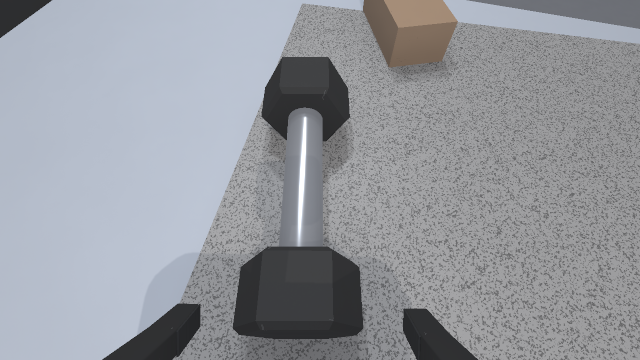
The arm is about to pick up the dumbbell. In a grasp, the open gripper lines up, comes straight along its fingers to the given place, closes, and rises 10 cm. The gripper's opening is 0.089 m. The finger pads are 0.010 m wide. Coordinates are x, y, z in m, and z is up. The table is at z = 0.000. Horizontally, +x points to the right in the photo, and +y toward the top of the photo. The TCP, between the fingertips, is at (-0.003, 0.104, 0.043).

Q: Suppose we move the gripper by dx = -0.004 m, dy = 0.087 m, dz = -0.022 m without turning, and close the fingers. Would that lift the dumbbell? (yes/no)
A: yes
